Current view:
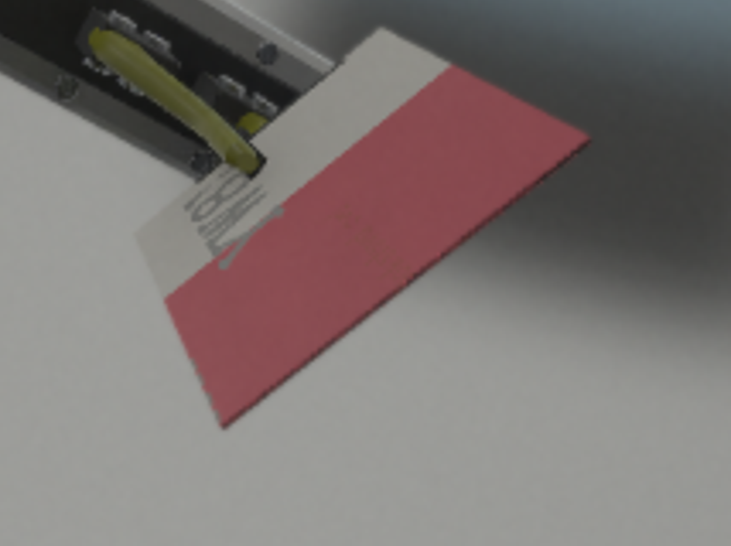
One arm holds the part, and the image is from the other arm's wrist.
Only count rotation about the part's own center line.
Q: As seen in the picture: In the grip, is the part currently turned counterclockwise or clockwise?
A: Clockwise
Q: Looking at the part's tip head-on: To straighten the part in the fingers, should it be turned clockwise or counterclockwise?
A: Counterclockwise
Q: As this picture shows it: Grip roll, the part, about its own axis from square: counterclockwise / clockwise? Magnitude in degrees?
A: Clockwise, 20°
